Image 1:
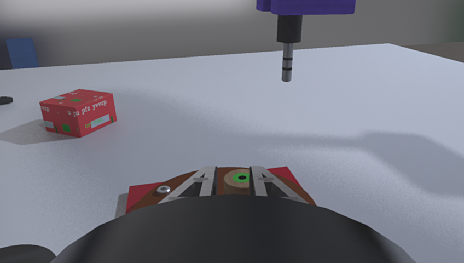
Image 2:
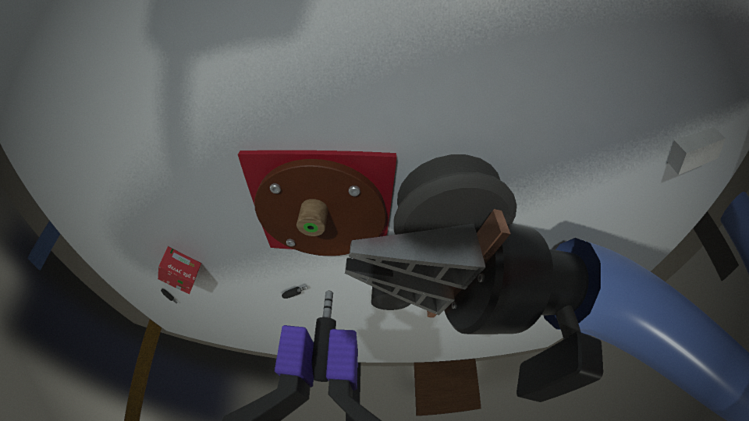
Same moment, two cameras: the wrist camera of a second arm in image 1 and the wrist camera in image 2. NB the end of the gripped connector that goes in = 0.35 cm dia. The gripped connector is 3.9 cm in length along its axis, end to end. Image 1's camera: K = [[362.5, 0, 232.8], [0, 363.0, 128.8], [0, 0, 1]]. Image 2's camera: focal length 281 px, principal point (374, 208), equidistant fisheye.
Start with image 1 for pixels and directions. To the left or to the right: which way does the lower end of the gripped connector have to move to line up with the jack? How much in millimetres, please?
17.7 mm left

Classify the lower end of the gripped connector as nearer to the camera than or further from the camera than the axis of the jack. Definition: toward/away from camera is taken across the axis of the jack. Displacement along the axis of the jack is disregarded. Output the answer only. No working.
nearer

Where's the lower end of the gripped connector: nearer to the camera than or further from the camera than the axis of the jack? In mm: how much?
12.9 mm nearer
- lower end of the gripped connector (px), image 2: (329, 291)
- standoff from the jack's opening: 46.8 mm
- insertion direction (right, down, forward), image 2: [0.01, -0.72, 0.69]
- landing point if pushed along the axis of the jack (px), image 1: (284, 193)
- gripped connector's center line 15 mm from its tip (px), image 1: (288, 38)

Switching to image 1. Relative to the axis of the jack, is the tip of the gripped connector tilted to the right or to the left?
left

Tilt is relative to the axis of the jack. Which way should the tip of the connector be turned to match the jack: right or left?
Right
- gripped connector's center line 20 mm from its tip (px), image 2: (325, 334)
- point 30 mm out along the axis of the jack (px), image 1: (240, 113)
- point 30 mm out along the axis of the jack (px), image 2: (302, 272)
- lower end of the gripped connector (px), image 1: (286, 81)
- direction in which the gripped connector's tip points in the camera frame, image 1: [0.00, 0.93, 0.37]
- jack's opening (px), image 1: (242, 177)

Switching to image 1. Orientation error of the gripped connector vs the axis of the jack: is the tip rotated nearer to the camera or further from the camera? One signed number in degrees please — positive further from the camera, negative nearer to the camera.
-1
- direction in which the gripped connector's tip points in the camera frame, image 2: [0.01, -0.70, 0.72]
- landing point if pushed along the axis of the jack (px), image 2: (338, 212)
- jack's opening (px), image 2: (310, 227)

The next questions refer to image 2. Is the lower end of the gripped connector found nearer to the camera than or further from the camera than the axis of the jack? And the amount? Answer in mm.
16.8 mm nearer
